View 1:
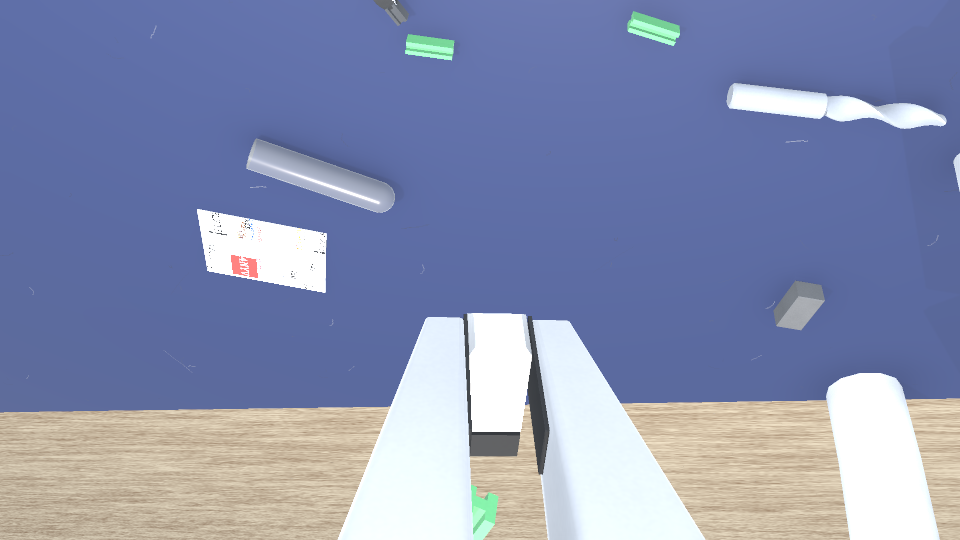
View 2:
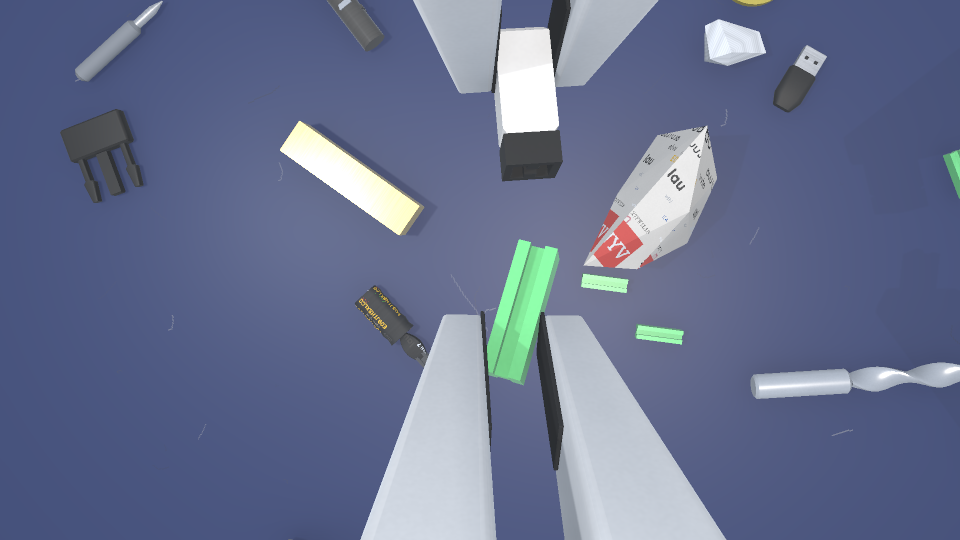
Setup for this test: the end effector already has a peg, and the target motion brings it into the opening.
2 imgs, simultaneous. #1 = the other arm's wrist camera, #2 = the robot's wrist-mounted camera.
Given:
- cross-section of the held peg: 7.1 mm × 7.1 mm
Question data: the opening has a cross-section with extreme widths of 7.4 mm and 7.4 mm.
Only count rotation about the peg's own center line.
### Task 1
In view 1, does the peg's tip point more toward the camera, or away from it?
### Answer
Toward

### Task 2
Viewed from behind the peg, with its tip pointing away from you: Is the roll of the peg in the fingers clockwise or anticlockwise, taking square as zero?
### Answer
Anticlockwise

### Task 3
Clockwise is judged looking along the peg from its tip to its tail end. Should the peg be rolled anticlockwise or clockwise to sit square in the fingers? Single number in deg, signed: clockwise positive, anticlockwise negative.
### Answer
-12

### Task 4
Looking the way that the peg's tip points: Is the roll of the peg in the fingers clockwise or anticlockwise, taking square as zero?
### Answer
Anticlockwise

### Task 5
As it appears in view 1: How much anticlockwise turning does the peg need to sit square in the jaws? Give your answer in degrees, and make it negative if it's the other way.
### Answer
+12
